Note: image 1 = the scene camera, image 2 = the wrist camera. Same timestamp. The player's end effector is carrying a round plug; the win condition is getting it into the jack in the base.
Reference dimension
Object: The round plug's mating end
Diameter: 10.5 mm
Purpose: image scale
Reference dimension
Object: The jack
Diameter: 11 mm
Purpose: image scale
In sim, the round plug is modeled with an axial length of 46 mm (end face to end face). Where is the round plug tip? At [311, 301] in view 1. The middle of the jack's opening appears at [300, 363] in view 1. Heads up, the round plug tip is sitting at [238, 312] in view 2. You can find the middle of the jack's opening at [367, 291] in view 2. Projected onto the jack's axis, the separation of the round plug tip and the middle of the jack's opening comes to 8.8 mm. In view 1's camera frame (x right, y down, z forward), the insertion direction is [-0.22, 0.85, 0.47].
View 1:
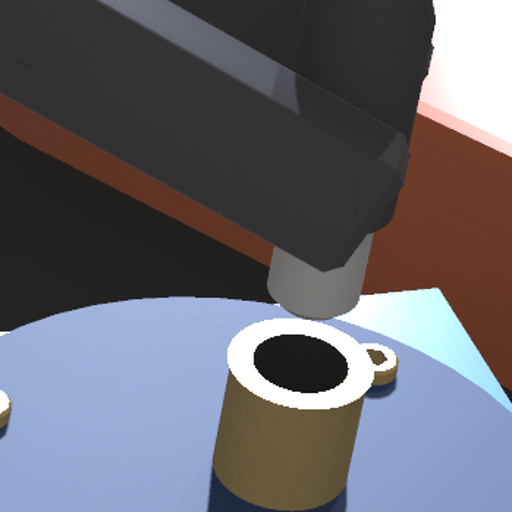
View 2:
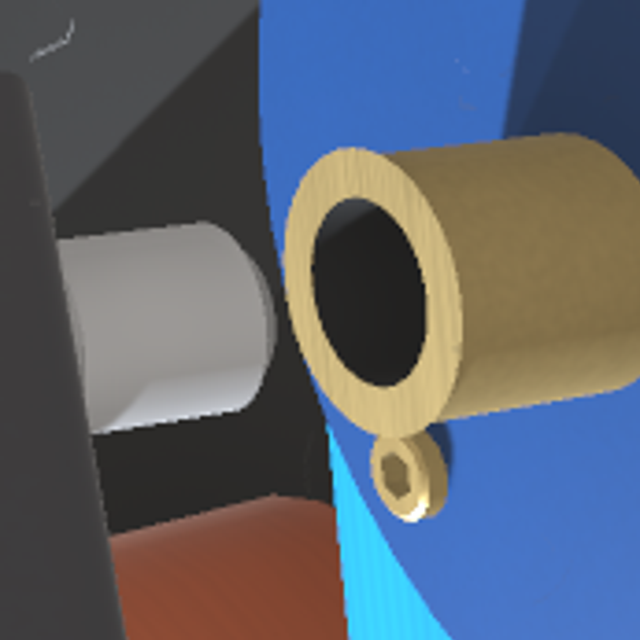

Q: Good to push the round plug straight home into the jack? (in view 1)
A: Yes. It's lined up and straight, so slide it straight in.
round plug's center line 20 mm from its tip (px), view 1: [341, 154]
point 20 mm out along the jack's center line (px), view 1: [329, 219]
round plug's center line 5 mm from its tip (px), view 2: [160, 323]
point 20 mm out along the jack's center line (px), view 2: [57, 336]
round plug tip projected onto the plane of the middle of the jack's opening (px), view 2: [369, 293]
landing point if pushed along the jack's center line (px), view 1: [298, 363]
